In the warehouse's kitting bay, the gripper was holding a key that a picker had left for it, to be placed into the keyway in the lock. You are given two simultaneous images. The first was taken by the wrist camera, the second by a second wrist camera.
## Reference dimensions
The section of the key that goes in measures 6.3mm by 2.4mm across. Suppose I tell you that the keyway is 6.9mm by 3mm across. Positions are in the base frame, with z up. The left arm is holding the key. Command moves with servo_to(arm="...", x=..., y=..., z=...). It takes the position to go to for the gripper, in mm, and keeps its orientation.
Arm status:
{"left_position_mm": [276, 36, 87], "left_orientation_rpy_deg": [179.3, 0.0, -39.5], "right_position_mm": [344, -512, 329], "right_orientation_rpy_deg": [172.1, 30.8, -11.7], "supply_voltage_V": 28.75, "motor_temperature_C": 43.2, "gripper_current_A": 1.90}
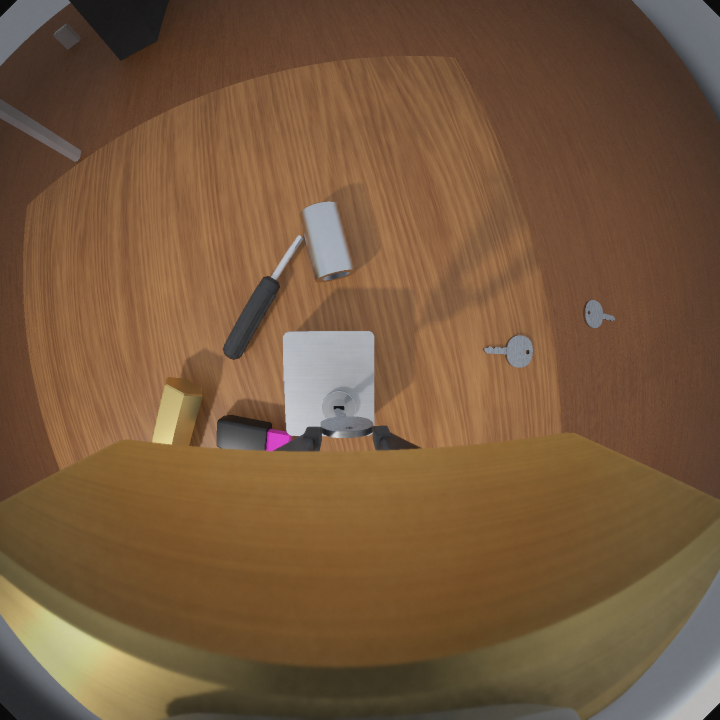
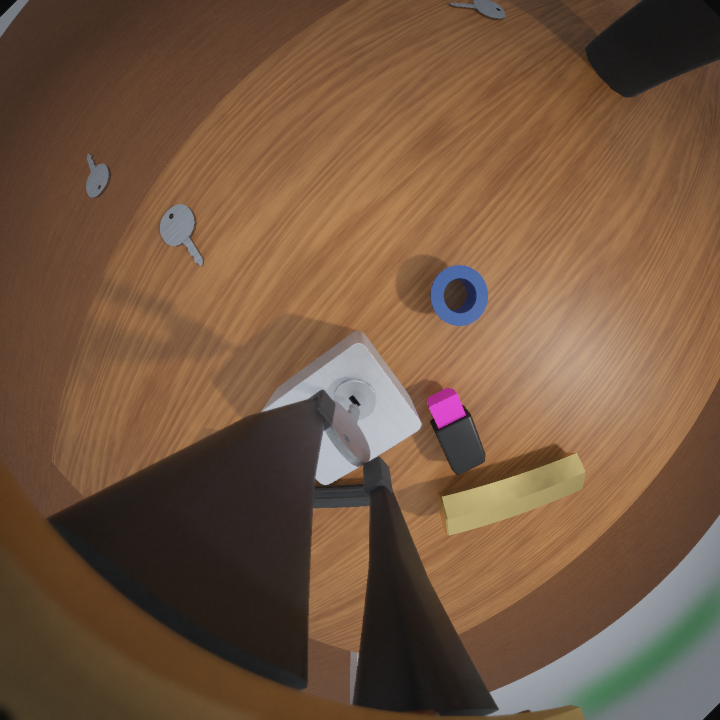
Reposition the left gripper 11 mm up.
servo_to(arm="left", x=276, y=36, z=98)

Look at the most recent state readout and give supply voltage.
28.75 V
